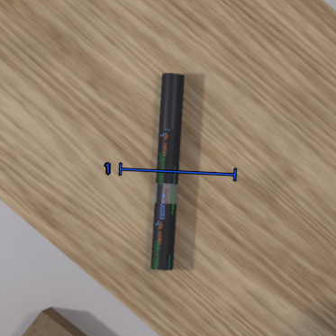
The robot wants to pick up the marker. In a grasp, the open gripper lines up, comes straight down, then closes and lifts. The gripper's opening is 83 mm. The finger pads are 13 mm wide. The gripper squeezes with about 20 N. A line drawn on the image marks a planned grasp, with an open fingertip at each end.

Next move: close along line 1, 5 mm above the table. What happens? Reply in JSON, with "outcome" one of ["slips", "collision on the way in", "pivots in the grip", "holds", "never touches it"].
{"outcome": "holds"}
